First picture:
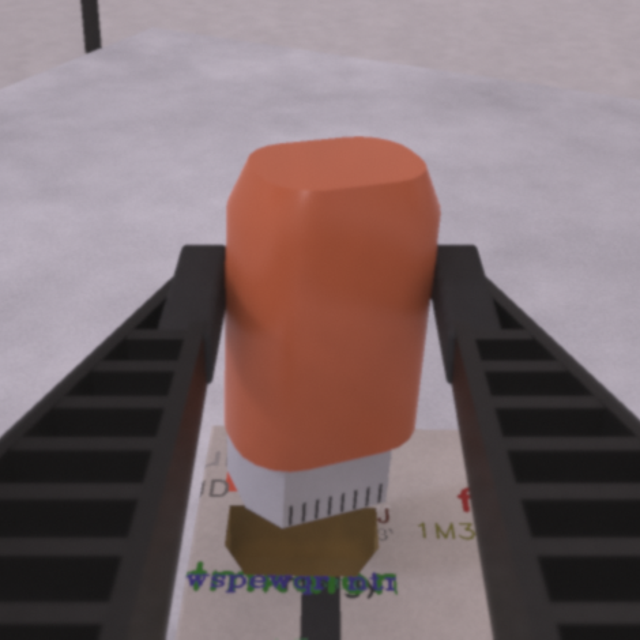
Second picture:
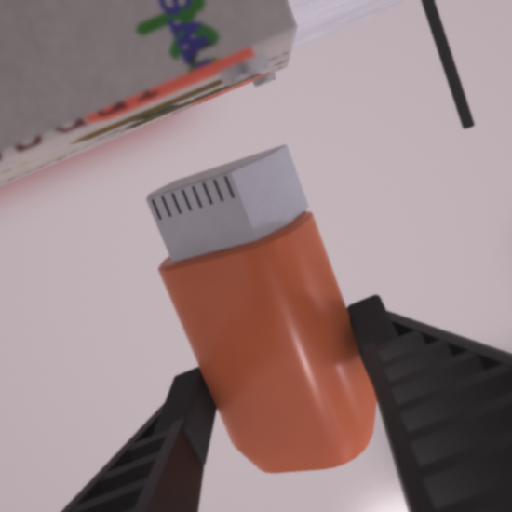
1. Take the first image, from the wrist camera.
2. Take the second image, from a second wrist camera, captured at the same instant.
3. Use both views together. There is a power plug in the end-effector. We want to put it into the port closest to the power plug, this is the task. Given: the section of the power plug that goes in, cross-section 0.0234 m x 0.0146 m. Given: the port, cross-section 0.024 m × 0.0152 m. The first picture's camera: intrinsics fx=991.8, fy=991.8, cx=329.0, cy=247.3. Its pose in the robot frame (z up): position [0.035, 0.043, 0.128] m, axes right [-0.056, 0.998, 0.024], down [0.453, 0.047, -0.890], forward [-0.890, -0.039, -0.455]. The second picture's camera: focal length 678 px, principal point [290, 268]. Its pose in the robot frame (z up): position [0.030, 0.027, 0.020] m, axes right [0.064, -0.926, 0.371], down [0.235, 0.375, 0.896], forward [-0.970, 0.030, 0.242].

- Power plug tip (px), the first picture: [316, 484]
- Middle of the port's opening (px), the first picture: [302, 539]
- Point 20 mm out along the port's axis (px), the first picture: [303, 436]
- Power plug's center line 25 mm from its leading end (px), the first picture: [325, 344]
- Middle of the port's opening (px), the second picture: [191, 102]
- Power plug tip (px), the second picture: [208, 173]
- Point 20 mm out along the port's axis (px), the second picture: [240, 216]
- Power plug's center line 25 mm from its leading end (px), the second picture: [261, 309]
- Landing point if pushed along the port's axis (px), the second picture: [179, 107]
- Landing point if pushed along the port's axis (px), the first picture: [314, 541]
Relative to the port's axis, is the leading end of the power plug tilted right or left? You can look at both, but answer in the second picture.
Right
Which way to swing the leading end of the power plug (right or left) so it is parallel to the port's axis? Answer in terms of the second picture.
Left
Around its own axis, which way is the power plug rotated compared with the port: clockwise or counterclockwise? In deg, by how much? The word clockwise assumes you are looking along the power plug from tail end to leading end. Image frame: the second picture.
23° counterclockwise
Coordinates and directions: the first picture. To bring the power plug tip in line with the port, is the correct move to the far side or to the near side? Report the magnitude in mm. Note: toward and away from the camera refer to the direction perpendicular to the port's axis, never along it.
0.4 mm to the far side
